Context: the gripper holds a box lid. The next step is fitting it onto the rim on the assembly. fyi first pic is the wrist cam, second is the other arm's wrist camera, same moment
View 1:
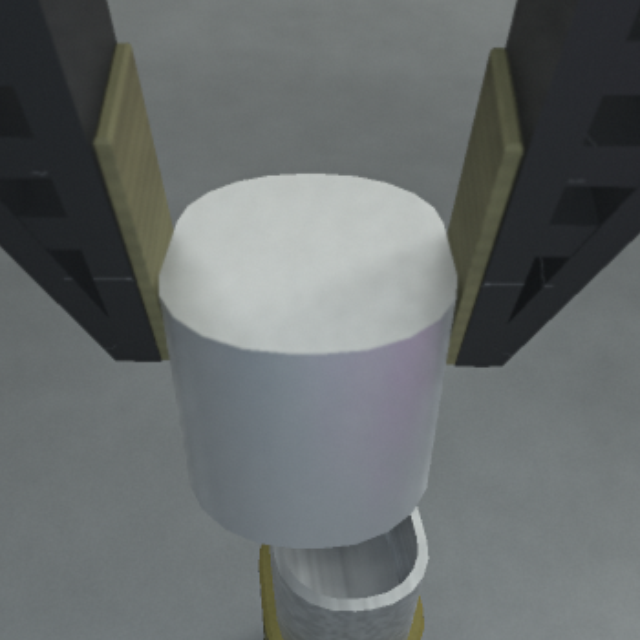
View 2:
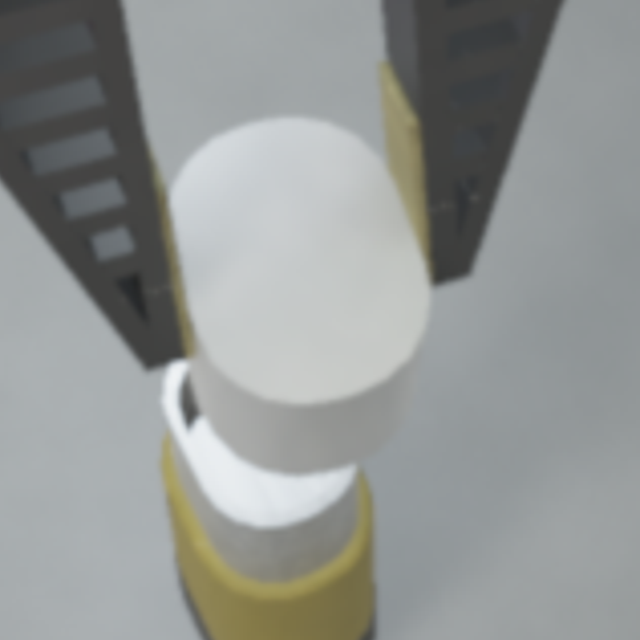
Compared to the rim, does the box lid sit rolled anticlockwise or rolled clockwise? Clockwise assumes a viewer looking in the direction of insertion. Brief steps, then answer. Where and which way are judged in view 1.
Across its lower end, its midline runs from [196, 434] to [423, 436]
Matched to the rim, that would run from [195, 445] to [420, 425]
So it's rolled about 8° clockwise
=> Clockwise
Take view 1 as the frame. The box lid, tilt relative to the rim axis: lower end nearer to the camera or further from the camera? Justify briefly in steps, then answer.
Lower end at [309, 435]
20 mm back along its center line: [309, 273]
If it were straight, that would be at [312, 287]
The difference has a component of 14.5 px further from the camera
At about 6.61 px/mm, that's 14.5 / 6.61 = 2.2 mm
Its top leans asin(2.2 / 20) = 6° that way, so its lower end points nearer to the camera
=> Nearer
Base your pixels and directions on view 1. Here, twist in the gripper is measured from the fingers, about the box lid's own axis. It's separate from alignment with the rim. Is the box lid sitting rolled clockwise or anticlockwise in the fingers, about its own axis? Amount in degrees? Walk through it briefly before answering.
Across its lower end, its midline runs from [196, 434] to [423, 436]
Square in the fingers, that would run from [196, 434] to [423, 436]
So it's rolled about 0°
=> 0°
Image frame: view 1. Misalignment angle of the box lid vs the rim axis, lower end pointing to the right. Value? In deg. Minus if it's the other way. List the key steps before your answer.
Lower end at [309, 435]
20 mm back along its center line: [309, 273]
If it were straight, that would be at [312, 287]
The difference has a component of 4.9 px to the left
At about 10.92 px/mm, that's 4.9 / 10.92 = 0.4 mm
Its top leans asin(0.4 / 20) = 1° that way, so its lower end points to the right
=> +1
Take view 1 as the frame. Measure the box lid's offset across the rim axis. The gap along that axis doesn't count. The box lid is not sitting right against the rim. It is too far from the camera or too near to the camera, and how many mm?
Too near to the camera, by 0.8 mm.
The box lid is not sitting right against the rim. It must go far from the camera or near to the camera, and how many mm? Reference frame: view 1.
Far from the camera, by 0.8 mm.
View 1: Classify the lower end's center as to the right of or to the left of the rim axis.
Left
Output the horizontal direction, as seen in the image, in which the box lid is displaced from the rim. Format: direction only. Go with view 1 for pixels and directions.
left
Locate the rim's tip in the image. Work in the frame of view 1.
[345, 517]
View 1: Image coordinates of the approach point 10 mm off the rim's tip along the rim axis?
[349, 467]
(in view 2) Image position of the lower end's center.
[293, 338]
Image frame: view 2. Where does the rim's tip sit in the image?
[260, 420]
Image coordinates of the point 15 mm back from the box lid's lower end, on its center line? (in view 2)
[296, 285]
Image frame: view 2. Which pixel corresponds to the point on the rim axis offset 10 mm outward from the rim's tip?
[257, 381]
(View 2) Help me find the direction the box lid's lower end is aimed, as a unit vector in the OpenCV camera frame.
[-0.05, 0.52, 0.85]
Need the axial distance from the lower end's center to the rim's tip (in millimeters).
16.3 mm
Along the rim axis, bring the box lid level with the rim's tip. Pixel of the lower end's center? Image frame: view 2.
[297, 404]
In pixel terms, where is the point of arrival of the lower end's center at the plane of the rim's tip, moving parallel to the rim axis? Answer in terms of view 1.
[307, 520]
